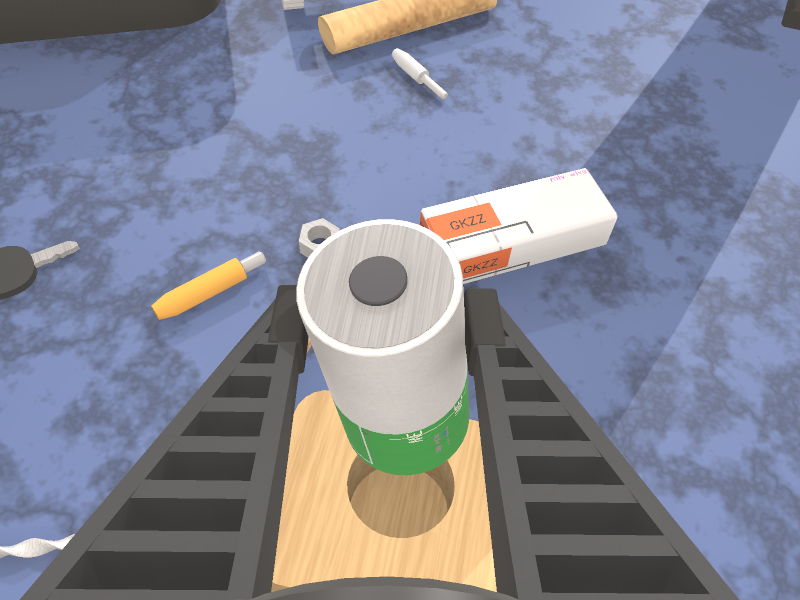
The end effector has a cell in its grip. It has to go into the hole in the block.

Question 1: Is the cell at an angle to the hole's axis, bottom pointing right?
Yes

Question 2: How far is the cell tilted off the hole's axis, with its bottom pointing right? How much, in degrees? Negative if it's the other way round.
7

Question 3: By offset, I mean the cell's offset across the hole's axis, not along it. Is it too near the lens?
No

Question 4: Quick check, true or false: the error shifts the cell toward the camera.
False

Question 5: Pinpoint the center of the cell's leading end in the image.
[406, 415]

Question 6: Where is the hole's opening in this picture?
[400, 483]

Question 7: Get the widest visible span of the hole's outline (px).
107 px

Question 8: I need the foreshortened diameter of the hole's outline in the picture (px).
103 px

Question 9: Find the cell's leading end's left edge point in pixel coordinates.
[345, 413]

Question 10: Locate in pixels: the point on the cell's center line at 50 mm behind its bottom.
[385, 312]

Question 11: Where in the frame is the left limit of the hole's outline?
[347, 479]

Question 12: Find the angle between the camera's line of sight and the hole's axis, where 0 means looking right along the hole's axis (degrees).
20 degrees

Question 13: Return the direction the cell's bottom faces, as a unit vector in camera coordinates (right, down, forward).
[0.10, 0.56, 0.82]

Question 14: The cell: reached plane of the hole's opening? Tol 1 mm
No

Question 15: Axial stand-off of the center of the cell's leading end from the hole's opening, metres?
0.046 m

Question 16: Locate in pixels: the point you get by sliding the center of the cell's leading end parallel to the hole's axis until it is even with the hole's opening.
[401, 478]

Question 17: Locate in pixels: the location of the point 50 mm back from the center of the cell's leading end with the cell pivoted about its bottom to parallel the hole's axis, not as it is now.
[415, 312]

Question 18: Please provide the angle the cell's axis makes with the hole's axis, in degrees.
7 degrees
